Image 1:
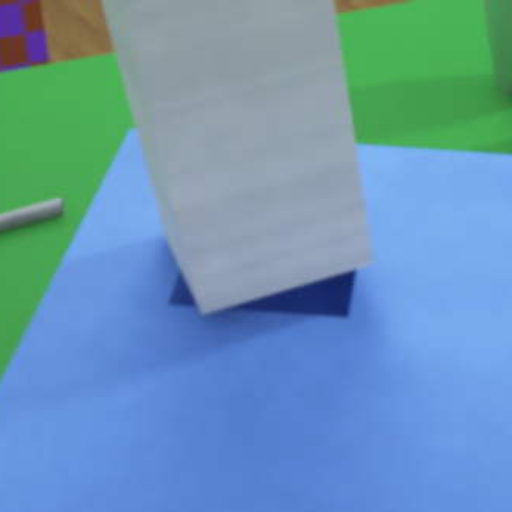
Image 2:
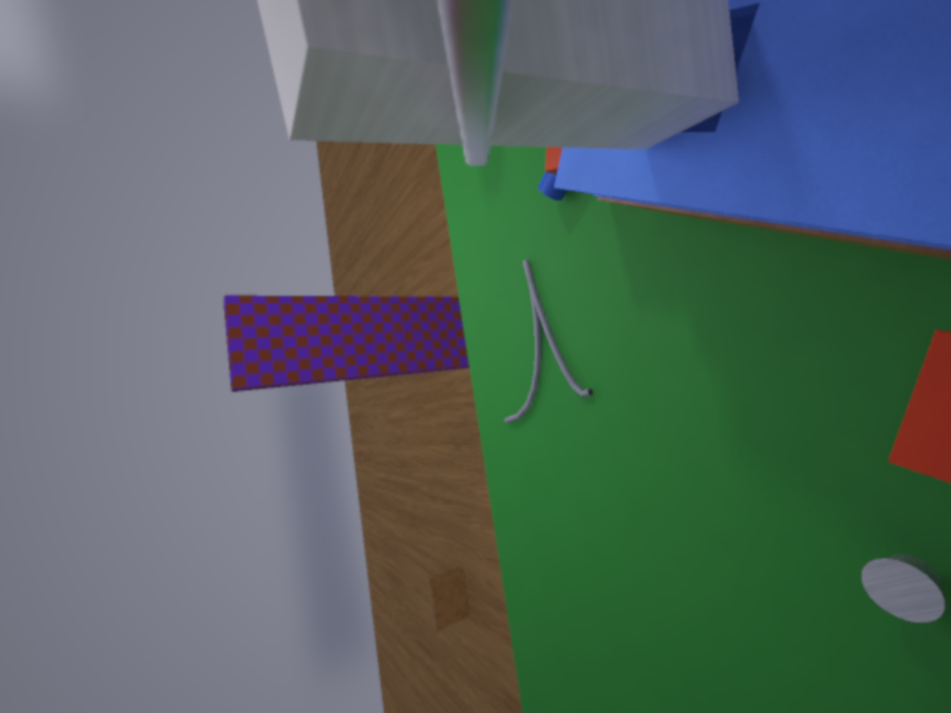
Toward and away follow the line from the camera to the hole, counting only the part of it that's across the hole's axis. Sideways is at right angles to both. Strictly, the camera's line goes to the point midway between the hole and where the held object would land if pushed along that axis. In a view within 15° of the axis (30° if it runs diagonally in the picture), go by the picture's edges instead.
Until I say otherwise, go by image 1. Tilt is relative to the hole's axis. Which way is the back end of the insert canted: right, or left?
It's canted left.
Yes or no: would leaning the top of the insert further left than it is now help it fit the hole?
no
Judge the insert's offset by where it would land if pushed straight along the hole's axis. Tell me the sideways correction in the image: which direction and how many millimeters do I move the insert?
Right, 0.9 mm
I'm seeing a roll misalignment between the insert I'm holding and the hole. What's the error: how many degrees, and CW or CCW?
24° CCW
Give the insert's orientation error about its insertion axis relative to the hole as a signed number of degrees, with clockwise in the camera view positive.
-24°
